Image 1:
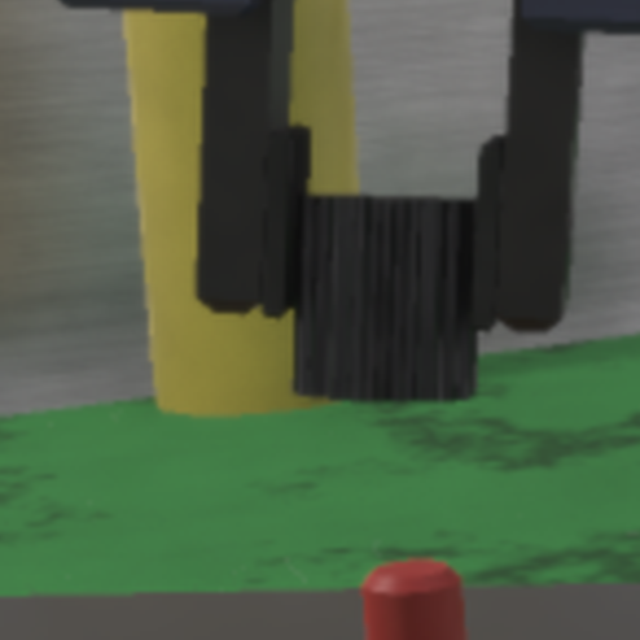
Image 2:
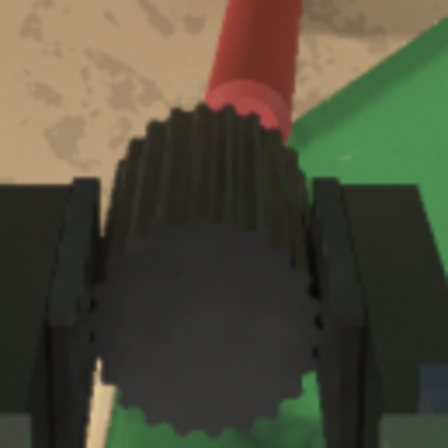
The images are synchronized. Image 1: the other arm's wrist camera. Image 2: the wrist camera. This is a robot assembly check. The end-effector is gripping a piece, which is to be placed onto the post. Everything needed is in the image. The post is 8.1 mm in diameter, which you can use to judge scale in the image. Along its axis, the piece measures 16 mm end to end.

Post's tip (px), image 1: (411, 568)
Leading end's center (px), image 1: (384, 394)
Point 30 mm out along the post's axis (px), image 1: (383, 200)
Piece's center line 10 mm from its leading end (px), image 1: (388, 271)
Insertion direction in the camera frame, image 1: [0.08, 0.98, 0.16]
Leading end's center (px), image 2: (210, 195)
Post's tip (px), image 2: (244, 127)
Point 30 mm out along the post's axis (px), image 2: (202, 381)
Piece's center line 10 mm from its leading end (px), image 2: (206, 271)
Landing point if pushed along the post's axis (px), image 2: (228, 101)
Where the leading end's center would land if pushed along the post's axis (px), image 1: (396, 562)

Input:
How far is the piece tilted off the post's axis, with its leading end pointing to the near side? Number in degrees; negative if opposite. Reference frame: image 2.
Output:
-6

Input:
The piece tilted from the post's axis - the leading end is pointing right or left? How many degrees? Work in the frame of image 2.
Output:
Left, 5°
